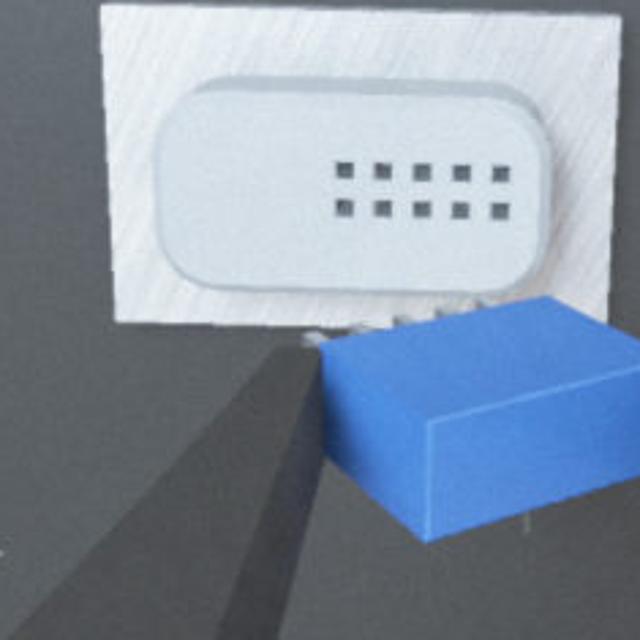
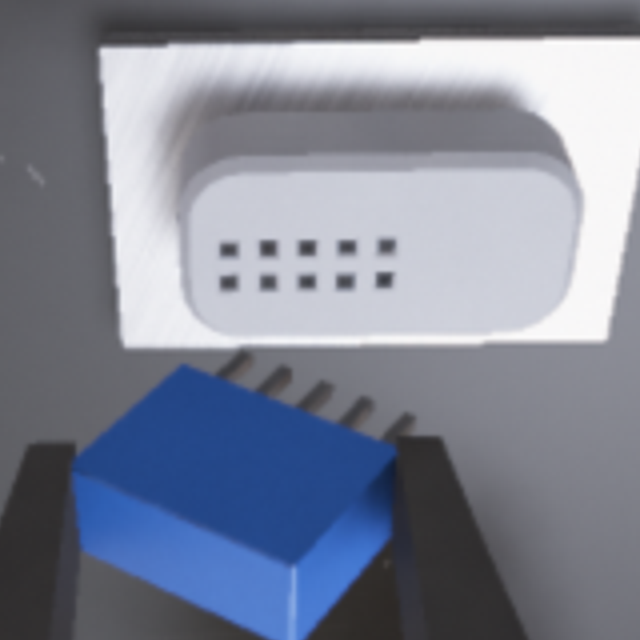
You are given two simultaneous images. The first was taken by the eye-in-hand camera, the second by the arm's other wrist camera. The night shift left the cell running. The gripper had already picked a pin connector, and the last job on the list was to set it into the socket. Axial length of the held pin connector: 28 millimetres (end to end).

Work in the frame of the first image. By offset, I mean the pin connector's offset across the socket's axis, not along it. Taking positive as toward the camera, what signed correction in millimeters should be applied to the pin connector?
+6 mm
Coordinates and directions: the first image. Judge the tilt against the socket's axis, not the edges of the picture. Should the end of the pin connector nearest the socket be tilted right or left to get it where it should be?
right
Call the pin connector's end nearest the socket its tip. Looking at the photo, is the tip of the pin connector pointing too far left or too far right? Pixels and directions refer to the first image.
It's pointing too far left.
